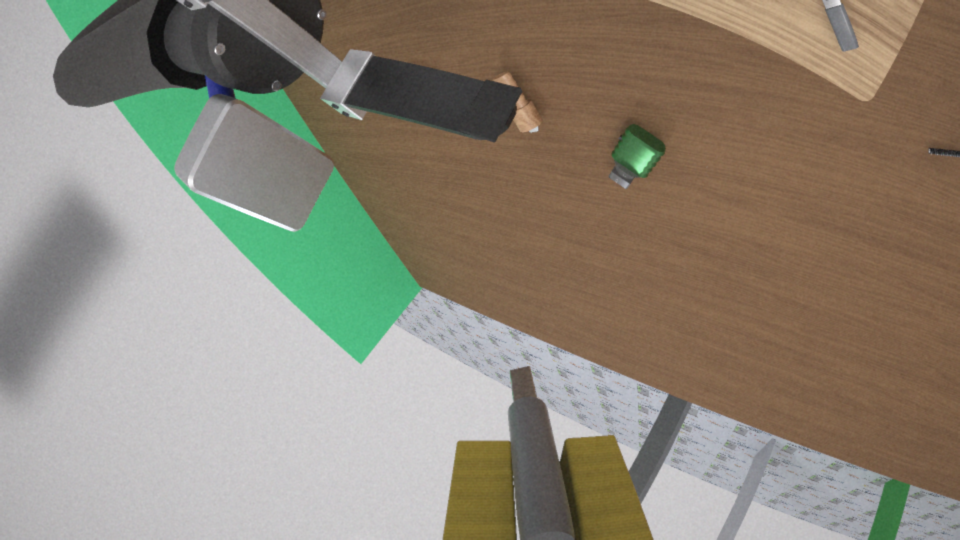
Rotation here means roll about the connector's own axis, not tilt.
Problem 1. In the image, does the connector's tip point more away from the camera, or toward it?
away

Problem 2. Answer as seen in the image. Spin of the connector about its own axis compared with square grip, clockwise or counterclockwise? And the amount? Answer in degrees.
counterclockwise, 14°

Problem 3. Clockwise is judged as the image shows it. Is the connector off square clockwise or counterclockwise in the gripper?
counterclockwise
